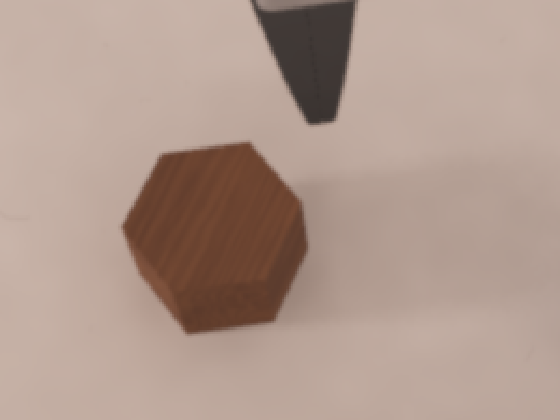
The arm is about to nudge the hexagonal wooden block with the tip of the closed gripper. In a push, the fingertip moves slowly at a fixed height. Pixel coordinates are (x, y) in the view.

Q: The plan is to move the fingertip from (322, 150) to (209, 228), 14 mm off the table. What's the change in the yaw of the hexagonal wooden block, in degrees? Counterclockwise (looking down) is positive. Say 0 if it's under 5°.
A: 28
